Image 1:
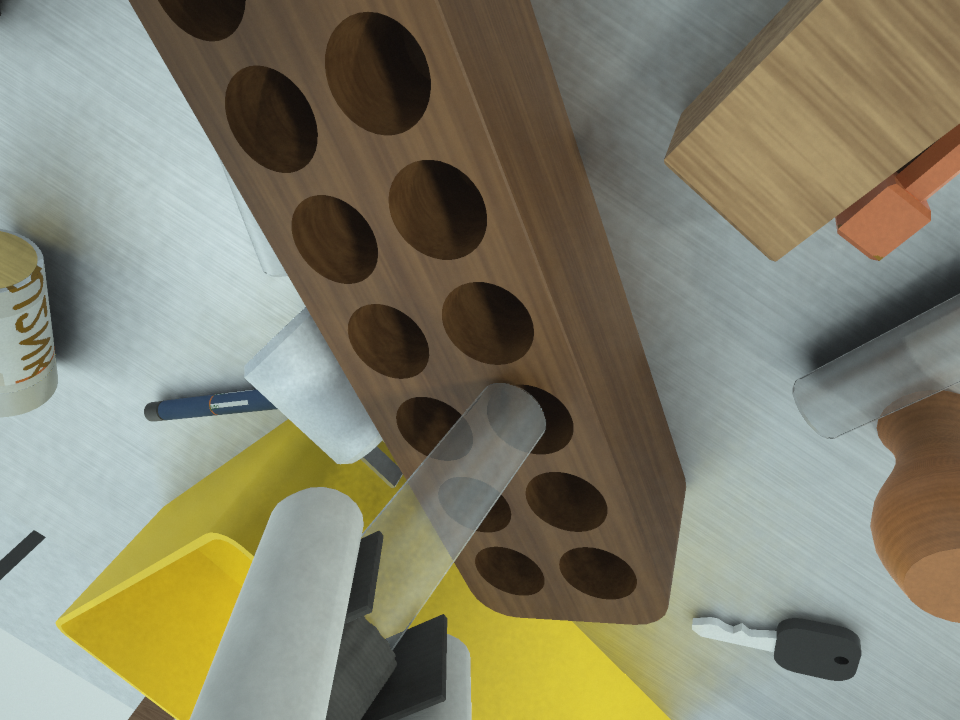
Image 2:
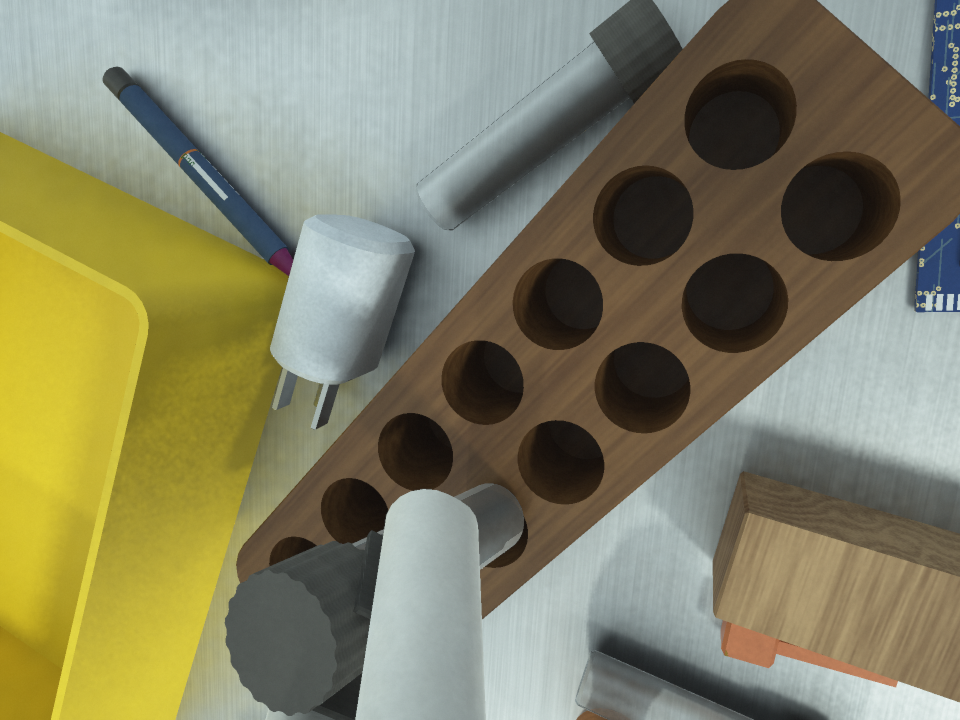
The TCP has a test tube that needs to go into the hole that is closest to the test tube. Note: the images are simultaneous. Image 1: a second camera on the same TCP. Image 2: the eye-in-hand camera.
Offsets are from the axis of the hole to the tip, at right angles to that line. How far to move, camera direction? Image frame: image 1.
2.5 mm away from the camera.

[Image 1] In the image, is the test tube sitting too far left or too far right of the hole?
Left

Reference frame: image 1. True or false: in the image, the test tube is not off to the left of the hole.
False

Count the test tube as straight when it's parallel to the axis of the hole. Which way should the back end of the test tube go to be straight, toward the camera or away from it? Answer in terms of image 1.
Toward the camera, by 6°.

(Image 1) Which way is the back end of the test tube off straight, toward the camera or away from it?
Away from the camera, by 6°.

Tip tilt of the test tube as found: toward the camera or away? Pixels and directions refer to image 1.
As found, the tip is tilted 6° toward the camera.

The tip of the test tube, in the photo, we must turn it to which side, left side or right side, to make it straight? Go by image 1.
left
